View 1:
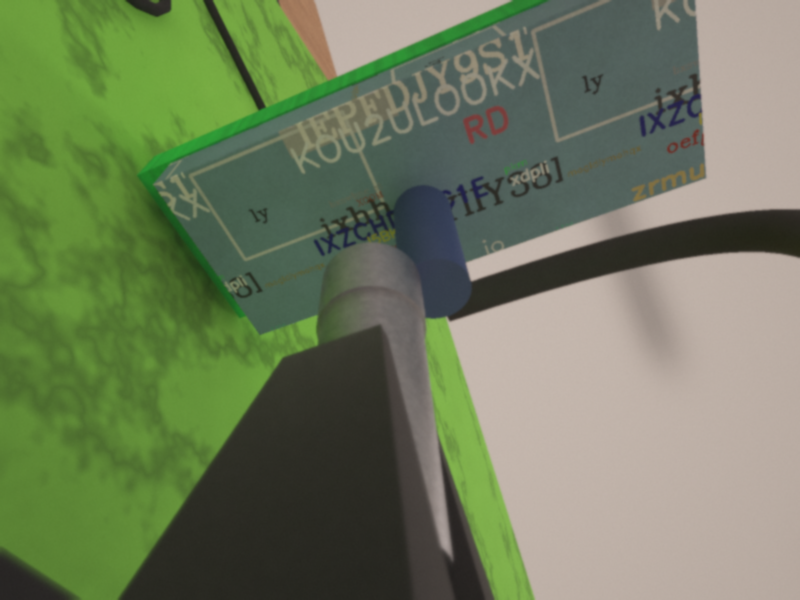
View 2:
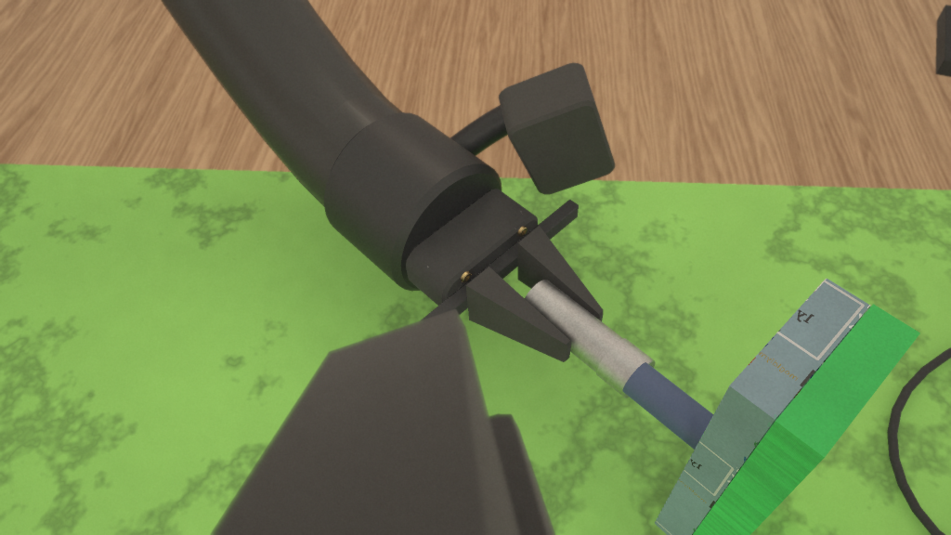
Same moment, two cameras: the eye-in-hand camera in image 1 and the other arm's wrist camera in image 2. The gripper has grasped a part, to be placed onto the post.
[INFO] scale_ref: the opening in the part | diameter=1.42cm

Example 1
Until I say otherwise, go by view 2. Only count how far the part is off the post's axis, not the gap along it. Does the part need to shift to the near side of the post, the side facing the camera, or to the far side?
near

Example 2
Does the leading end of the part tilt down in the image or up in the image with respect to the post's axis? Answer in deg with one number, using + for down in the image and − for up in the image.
0
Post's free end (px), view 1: (435, 289)
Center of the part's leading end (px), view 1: (371, 284)
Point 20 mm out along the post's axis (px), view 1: (447, 359)
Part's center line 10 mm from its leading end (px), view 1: (371, 316)
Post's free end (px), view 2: (634, 377)
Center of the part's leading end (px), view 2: (640, 379)
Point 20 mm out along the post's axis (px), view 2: (593, 344)
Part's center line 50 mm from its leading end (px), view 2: (544, 303)
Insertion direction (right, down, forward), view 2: [0.69, 0.56, -0.45]
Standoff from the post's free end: 0.02 cm
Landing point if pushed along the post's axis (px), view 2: (640, 380)
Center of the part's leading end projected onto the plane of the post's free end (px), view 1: (371, 284)
